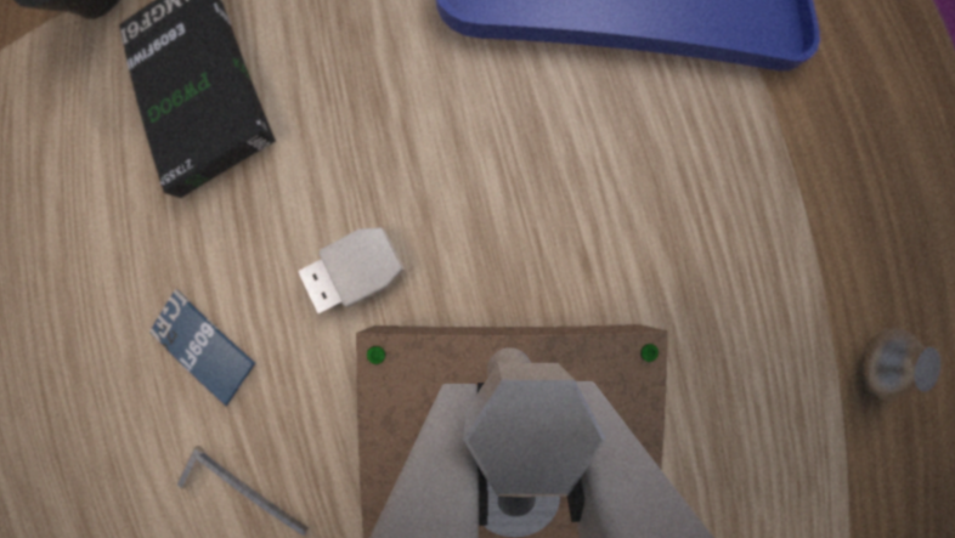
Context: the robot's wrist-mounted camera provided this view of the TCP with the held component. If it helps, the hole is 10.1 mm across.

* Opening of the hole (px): (516, 500)
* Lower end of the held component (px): (509, 369)
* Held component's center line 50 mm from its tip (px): (533, 433)
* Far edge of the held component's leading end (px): (514, 390)
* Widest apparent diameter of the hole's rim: 38 px
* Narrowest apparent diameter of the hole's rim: 33 px
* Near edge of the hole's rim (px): (512, 484)
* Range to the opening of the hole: 14.4 cm
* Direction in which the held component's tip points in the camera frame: [0.00, 0.12, 0.99]
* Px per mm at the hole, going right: 3.8
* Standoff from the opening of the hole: 1.62 cm
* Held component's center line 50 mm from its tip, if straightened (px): (533, 433)
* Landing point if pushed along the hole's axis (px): (505, 358)
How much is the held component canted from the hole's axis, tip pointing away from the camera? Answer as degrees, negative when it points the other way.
0
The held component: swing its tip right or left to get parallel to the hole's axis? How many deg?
0 deg
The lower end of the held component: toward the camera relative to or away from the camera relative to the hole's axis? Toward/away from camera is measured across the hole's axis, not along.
Toward
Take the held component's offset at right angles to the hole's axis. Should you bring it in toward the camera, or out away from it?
Out away from it
